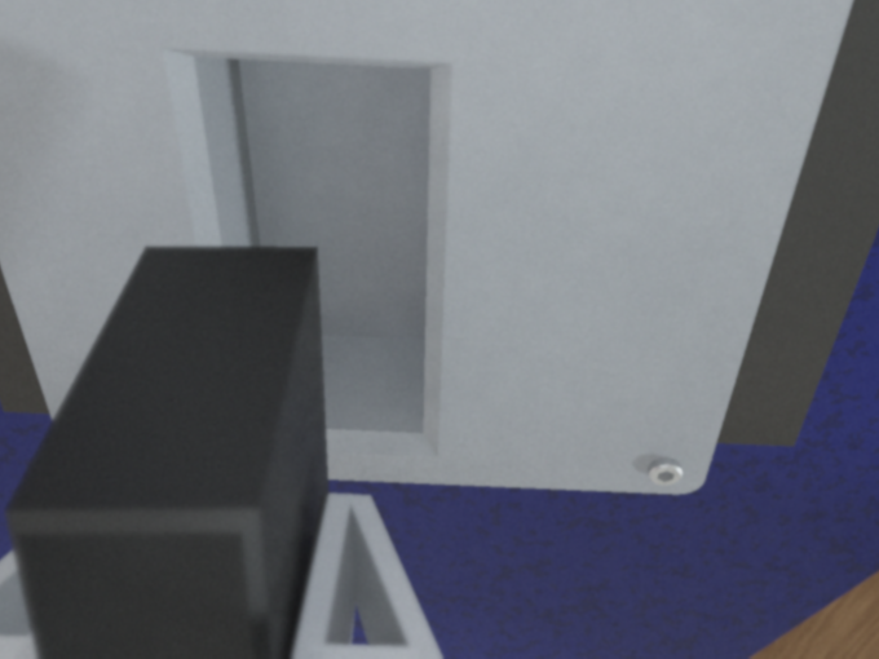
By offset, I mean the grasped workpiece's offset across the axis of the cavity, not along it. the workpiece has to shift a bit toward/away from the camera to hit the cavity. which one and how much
toward, 6.5 mm

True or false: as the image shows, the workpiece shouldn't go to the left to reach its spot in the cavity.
True

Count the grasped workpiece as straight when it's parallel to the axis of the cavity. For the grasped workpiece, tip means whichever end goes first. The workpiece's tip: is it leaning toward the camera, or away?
away

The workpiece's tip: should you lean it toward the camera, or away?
toward

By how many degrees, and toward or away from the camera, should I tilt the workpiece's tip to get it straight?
14 degrees, toward the camera.
